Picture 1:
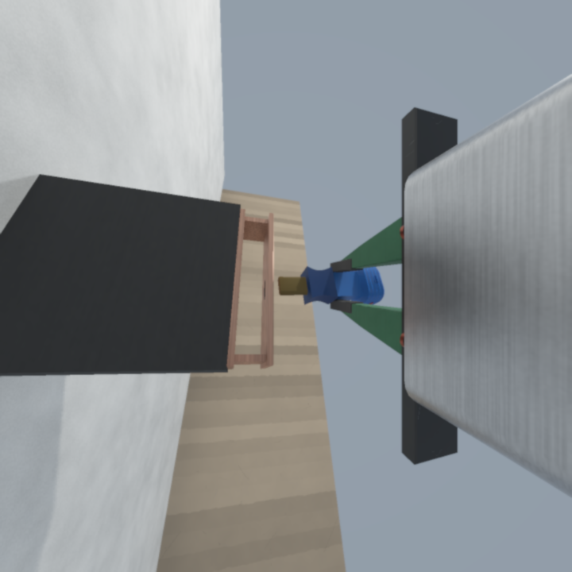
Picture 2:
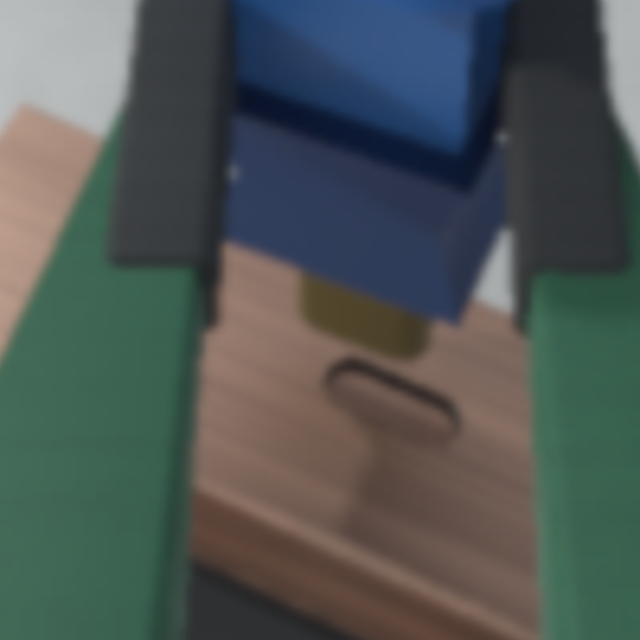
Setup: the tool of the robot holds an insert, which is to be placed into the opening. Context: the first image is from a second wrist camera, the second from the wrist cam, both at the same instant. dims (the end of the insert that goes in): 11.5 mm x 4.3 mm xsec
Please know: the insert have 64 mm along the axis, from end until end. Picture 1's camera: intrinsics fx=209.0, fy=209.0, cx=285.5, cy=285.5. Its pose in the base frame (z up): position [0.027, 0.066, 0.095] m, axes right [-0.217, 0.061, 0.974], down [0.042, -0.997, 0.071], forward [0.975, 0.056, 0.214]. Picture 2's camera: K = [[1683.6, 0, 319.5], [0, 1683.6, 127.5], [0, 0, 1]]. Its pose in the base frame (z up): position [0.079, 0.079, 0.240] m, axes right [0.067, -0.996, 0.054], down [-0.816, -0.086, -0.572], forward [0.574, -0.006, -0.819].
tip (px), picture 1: (279, 285)
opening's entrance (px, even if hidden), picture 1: (269, 290)
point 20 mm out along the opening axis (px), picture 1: (304, 292)
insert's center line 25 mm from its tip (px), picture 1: (318, 285)
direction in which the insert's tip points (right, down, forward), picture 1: [-0.96, 0.00, -0.27]
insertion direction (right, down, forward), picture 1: [-0.97, -0.07, -0.21]
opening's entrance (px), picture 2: (392, 400)
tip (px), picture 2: (365, 326)
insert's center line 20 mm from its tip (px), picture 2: (366, 183)
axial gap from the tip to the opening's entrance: 5.8 mm
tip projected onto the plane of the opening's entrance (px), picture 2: (359, 359)
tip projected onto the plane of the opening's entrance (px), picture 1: (269, 285)

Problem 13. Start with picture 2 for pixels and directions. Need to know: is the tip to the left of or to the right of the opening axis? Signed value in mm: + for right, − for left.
-3.3

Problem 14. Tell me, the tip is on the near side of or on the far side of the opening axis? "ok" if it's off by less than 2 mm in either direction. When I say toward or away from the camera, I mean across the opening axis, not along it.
far side

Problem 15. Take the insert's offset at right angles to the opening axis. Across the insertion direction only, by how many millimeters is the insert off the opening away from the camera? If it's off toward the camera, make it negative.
+3.2 mm

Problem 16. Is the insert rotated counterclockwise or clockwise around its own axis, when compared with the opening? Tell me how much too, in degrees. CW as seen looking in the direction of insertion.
1° counterclockwise

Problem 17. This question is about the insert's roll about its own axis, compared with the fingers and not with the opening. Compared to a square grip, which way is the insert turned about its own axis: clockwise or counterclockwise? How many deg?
23° clockwise

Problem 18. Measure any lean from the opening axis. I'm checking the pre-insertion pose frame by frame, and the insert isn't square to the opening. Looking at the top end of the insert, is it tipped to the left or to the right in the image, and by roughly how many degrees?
To the left, about 5°

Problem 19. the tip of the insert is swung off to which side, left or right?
right
